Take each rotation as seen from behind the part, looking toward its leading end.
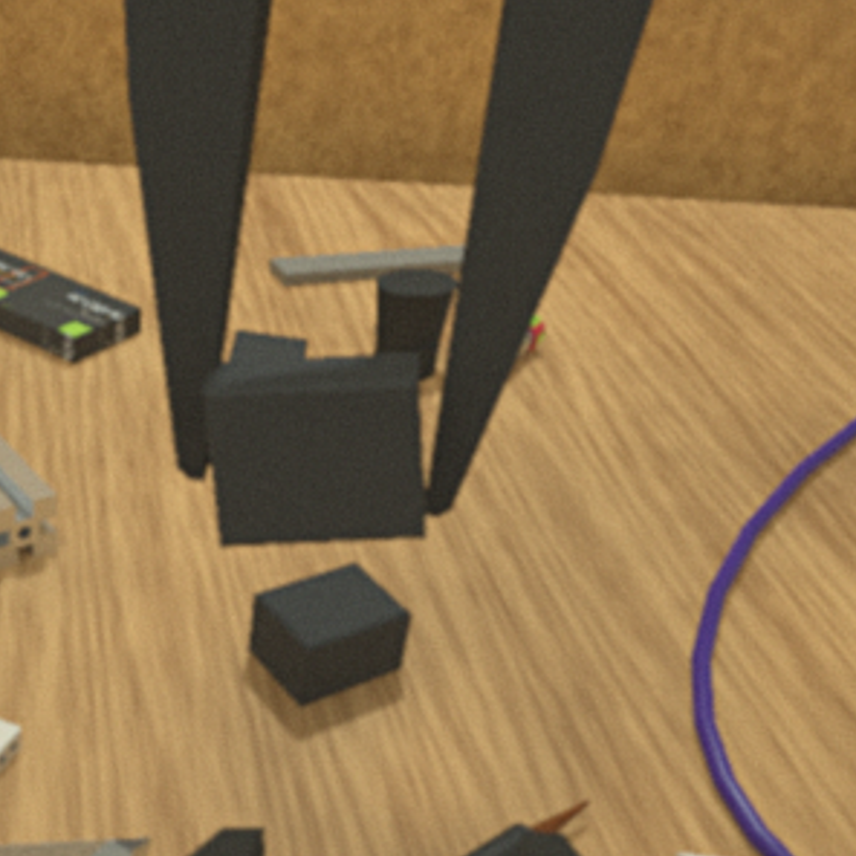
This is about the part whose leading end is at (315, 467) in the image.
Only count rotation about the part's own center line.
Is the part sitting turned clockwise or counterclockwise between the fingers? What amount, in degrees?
Clockwise, 12°
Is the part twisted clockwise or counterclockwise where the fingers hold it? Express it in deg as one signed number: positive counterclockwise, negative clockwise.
-12
